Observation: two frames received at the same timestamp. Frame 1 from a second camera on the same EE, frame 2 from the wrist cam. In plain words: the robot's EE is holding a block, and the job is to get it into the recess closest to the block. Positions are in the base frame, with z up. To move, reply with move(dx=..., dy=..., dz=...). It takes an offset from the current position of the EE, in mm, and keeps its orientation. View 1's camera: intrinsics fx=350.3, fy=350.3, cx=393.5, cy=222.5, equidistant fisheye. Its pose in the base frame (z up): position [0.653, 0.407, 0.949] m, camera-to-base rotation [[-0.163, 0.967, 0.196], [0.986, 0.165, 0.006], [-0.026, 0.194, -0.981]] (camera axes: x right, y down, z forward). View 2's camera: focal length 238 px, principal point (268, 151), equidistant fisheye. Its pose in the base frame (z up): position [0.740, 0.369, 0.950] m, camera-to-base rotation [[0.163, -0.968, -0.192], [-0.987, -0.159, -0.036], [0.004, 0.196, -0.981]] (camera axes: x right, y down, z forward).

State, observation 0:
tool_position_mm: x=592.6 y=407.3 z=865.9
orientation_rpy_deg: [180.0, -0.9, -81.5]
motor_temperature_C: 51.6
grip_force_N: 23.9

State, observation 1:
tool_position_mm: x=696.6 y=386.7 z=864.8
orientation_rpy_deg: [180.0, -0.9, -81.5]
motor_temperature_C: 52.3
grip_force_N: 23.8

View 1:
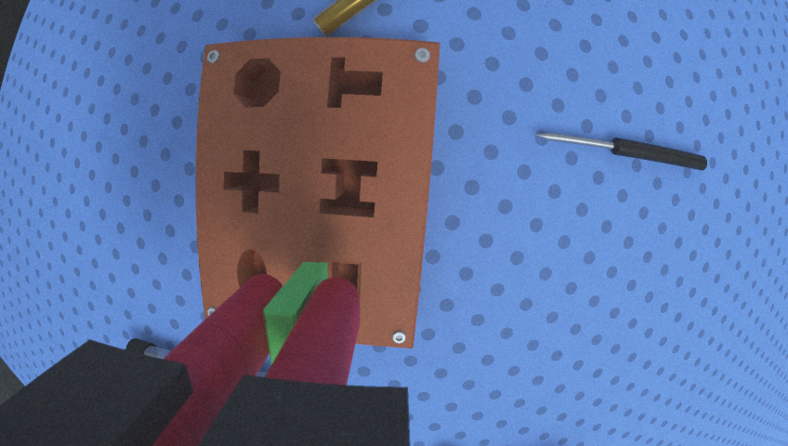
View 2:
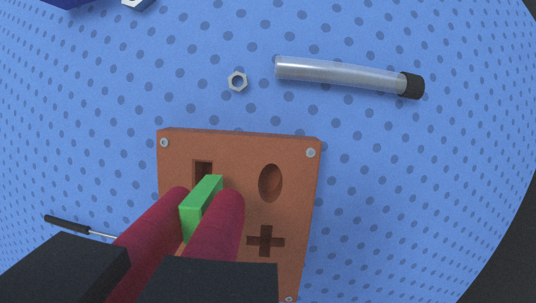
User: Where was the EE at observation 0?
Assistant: x=592.6 y=407.3 z=865.9
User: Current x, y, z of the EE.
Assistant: x=696.6 y=386.7 z=864.8
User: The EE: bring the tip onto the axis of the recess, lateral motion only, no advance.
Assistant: move(dx=2.1, dy=8.0, dz=0.0)
